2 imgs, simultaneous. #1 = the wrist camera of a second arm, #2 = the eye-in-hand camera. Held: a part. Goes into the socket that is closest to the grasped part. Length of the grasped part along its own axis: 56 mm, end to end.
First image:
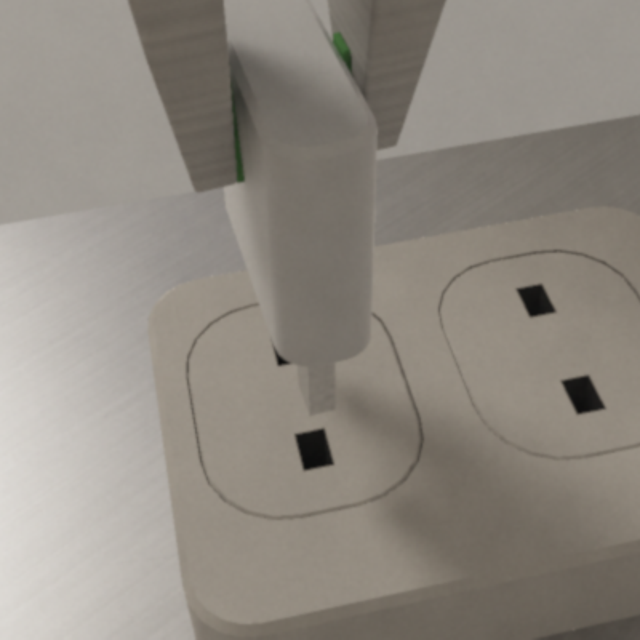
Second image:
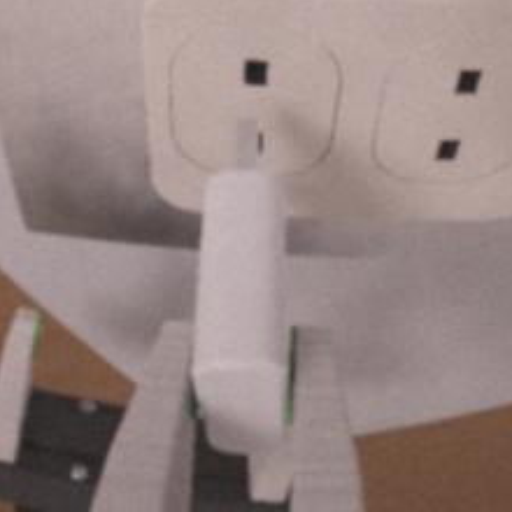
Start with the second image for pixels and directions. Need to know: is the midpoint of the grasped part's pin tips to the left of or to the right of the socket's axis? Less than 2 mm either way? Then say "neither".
neither

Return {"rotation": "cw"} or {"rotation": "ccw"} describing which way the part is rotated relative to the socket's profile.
{"rotation": "ccw"}

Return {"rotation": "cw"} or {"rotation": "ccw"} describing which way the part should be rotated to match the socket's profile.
{"rotation": "cw"}

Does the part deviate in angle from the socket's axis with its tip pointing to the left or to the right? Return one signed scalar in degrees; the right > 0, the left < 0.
-2

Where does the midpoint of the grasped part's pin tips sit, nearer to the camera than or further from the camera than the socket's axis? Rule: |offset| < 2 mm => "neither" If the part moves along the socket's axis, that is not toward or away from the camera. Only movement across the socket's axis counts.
neither
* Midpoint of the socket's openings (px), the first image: (300, 396)
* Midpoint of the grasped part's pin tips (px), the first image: (297, 346)
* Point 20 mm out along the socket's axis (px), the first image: (294, 317)
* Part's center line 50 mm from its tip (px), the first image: (286, 90)
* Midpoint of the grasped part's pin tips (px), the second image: (249, 165)
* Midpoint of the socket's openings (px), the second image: (253, 109)
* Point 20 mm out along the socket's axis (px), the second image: (249, 178)
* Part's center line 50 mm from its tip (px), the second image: (244, 385)
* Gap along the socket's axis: 14.9 mm
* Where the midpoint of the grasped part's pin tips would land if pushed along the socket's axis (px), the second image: (252, 114)
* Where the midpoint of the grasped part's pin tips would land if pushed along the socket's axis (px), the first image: (301, 403)

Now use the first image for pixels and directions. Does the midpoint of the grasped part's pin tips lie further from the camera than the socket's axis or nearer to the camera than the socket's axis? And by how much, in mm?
Nearer, 1.6 mm
